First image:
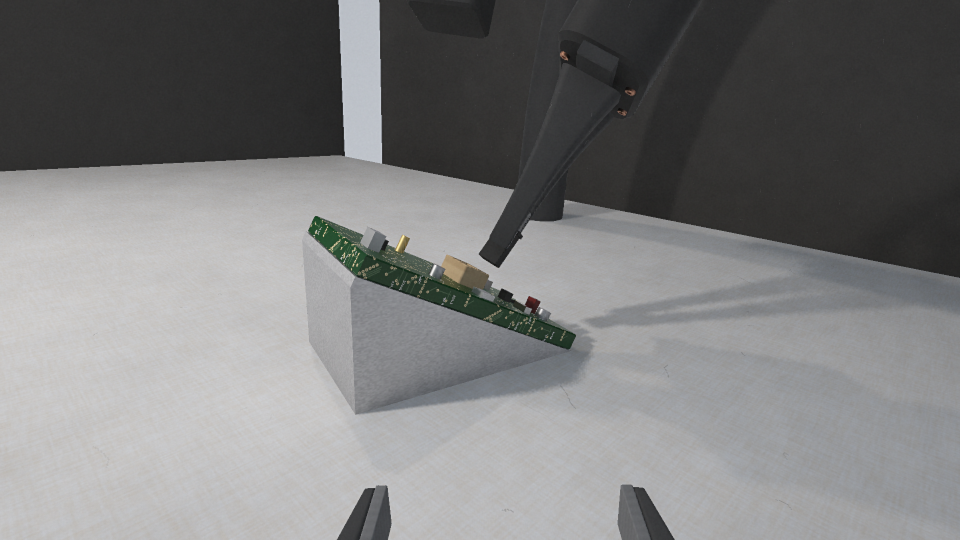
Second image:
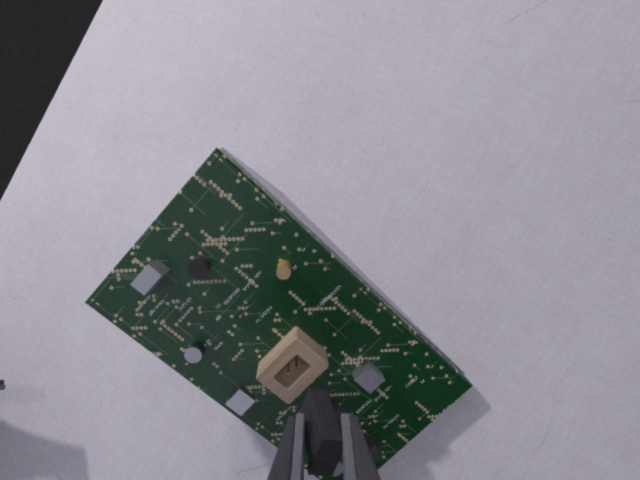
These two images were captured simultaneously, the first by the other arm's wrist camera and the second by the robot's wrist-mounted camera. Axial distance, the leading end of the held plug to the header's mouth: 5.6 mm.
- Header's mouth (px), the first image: [467, 264]
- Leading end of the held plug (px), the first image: [488, 261]
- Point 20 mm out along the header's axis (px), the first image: [485, 228]
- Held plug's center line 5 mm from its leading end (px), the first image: [494, 253]
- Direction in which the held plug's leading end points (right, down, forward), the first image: [-0.57, 0.82, -0.08]
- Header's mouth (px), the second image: [292, 372]
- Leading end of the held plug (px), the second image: [312, 402]
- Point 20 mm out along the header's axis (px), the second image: [291, 410]
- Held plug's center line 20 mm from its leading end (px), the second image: [326, 455]
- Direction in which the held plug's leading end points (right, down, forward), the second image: [-0.18, -0.36, 0.91]
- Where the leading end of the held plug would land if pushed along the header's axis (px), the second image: [312, 391]
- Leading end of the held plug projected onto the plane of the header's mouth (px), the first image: [483, 271]

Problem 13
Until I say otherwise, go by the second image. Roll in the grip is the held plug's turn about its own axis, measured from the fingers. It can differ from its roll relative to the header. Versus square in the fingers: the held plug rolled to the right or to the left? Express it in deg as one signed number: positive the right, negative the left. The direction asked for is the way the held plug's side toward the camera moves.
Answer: 19

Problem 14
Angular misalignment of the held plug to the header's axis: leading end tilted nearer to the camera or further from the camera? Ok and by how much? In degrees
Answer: Nearer, 8°

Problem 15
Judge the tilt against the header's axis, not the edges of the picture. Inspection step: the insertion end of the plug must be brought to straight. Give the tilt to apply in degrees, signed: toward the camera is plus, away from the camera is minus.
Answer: -8°

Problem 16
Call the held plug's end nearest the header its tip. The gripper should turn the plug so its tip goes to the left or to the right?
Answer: So the tip goes to the right.

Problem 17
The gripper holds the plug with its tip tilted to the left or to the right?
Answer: The tip is tilted to the left.

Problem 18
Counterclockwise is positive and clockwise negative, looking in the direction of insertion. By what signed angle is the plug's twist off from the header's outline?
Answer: +27°

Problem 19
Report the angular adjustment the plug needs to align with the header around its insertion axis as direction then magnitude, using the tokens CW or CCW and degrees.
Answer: CW 27

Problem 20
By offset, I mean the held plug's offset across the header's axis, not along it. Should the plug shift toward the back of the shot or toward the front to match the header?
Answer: Toward the front

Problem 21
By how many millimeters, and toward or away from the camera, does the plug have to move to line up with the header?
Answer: 7.7 mm toward the camera.

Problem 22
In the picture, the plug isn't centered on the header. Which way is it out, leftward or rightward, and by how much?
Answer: Rightward, 6.5 mm

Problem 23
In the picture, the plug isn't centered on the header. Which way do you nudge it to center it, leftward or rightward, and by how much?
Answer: Leftward, 6.5 mm

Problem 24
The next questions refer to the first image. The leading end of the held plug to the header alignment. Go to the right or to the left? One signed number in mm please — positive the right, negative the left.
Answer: -8.6

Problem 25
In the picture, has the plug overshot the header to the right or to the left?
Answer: It has overshot to the right.

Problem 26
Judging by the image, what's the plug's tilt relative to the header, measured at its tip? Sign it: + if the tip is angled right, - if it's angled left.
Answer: -10°

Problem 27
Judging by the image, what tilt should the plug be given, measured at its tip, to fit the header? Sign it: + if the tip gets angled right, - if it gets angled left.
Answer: 10°
